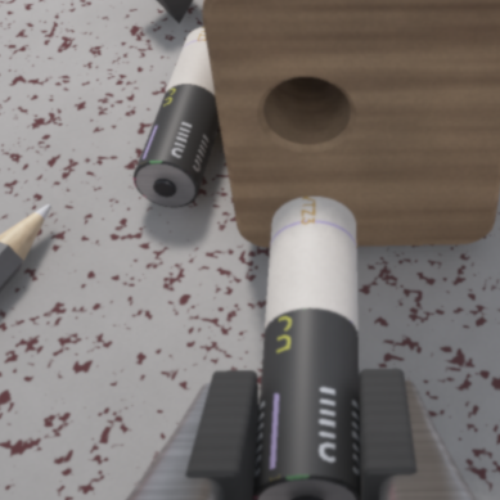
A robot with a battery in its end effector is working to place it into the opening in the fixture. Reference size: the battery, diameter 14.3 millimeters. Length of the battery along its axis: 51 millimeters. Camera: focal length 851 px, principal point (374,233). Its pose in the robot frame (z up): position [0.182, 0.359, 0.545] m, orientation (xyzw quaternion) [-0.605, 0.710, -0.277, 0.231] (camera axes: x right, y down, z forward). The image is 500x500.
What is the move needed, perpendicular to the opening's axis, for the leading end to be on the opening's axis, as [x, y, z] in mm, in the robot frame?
[0.2, 1.3, 7.7]

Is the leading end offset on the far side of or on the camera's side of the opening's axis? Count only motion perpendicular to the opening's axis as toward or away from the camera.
far side

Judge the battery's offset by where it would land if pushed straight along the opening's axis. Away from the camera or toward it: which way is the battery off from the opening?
away

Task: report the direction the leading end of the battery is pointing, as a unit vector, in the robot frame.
[0.99, -0.13, 0.00]

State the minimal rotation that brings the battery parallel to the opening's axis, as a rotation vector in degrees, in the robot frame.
[0, 0, 0]

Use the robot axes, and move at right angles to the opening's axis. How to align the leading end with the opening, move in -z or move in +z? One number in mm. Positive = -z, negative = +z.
-7.7

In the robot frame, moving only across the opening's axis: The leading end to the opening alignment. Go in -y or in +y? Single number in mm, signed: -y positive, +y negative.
-1.3

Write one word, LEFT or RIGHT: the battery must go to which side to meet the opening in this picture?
LEFT

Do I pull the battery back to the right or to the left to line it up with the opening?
left
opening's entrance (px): (307,115)
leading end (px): (314,224)
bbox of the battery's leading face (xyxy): [272, 195, 355, 251]
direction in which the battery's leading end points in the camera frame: [-0.03, -0.74, 0.67]
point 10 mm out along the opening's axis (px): (305,153)
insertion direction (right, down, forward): [-0.03, -0.74, 0.67]
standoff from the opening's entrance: 19.5 mm
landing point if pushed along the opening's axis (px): (316,147)
